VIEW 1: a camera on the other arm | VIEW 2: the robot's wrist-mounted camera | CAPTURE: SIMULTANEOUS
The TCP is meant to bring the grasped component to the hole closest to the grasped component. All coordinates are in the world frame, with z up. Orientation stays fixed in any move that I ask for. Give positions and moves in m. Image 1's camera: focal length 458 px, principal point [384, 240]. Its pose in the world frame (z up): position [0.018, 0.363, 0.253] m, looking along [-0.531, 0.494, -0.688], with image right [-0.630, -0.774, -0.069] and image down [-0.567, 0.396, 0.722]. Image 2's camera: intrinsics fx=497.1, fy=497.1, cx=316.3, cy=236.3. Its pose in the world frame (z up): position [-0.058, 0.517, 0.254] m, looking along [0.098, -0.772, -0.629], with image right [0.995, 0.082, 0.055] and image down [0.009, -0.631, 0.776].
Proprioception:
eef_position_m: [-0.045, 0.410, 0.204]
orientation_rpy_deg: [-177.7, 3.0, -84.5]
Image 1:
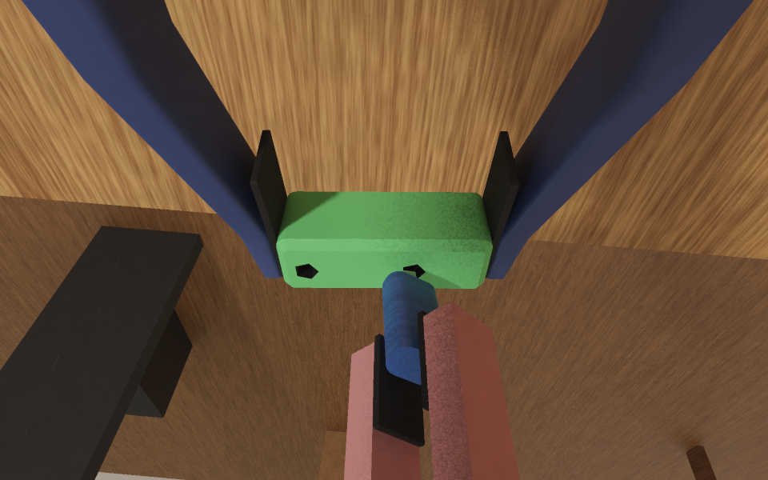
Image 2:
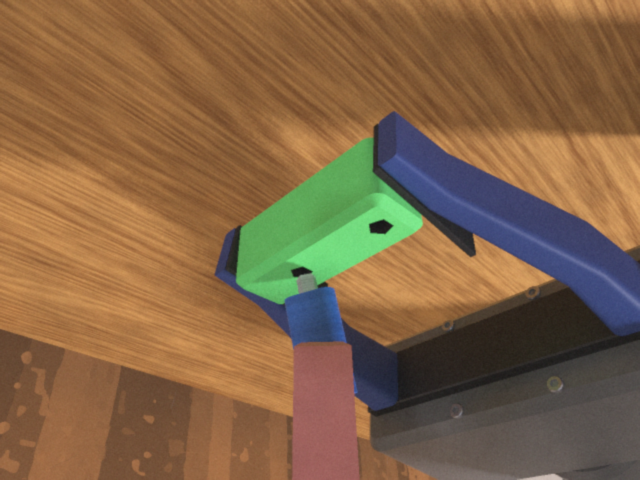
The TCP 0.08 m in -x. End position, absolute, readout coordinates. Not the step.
[-0.125, 0.410, 0.204]

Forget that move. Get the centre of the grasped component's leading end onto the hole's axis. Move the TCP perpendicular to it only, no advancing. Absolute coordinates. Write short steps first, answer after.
Now at [-0.045, 0.410, 0.204]
Move by [-0.001, -0.001, 0.000]
x: -0.045 - 0.001 = -0.046
y: 0.410 - 0.001 = 0.409
z: 0.204 + 0.000 = 0.204
Answer: [-0.046, 0.409, 0.204]
